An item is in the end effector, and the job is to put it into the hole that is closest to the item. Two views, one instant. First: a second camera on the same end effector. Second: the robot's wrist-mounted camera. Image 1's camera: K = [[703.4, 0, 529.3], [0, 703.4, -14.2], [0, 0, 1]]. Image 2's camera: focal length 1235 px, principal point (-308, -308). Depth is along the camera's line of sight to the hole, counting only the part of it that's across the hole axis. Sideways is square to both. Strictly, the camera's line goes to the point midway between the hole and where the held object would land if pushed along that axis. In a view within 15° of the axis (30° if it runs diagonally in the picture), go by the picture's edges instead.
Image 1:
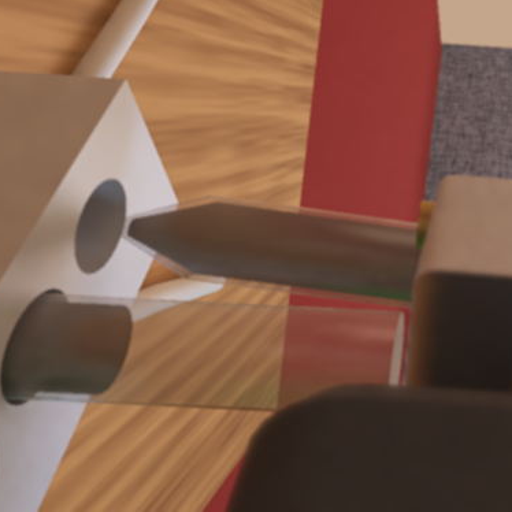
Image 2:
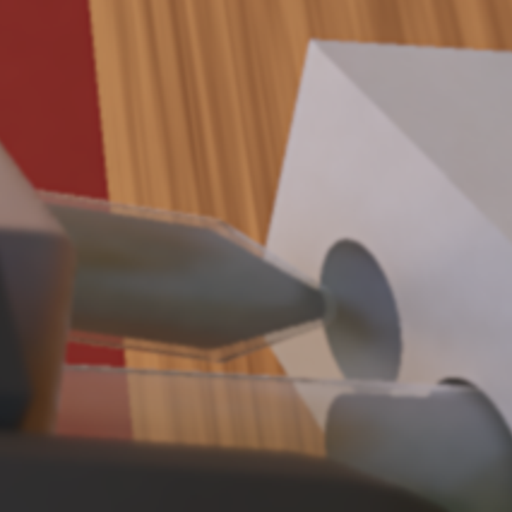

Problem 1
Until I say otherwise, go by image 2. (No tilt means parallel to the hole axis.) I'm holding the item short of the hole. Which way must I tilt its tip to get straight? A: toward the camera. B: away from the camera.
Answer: A
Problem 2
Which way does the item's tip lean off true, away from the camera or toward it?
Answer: Away
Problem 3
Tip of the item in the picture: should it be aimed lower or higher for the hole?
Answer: higher
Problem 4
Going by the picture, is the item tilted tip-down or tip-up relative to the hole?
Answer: tip-down
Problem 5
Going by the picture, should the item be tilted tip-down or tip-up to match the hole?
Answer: tip-up
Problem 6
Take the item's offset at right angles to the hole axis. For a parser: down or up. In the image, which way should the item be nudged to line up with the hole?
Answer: down
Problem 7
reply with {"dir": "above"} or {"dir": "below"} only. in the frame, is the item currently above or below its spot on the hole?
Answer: {"dir": "above"}
